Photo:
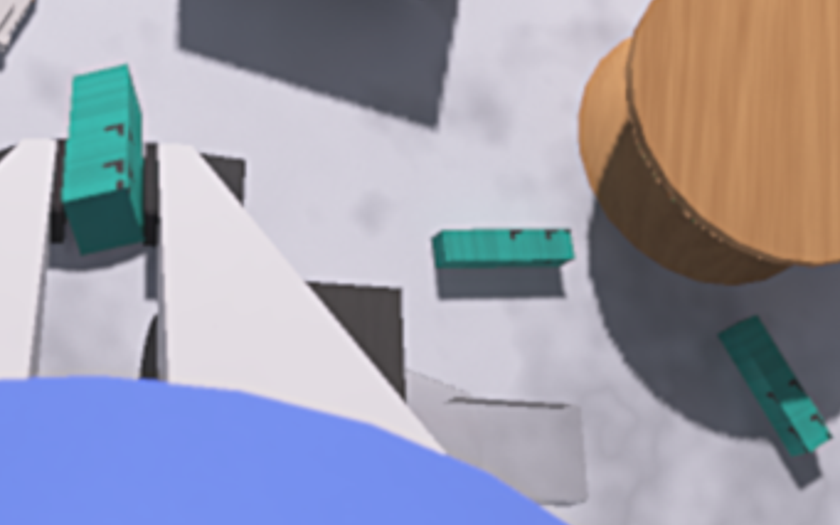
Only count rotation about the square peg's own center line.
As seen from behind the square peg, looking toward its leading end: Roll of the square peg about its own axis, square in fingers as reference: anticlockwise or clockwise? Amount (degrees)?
anticlockwise, 17°
